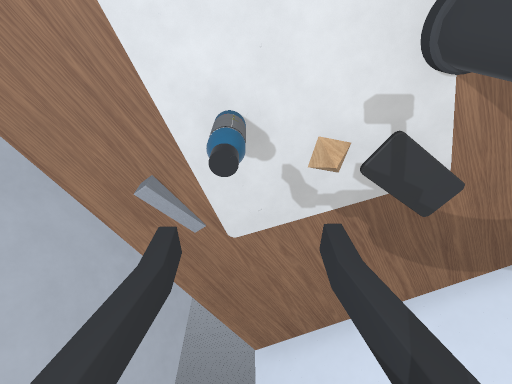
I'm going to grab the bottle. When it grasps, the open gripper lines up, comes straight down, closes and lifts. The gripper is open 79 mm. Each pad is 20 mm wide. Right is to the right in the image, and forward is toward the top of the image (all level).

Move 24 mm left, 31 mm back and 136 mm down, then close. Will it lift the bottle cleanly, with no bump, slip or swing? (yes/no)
no

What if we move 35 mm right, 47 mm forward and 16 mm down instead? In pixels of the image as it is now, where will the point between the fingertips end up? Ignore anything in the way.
[318, 148]

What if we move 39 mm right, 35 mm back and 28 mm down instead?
[305, 247]

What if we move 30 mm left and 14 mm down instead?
[200, 223]

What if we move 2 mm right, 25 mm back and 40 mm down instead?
[253, 226]

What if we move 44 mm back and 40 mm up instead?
[252, 354]

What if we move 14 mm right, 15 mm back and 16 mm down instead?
[271, 238]

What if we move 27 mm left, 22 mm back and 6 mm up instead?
[205, 274]
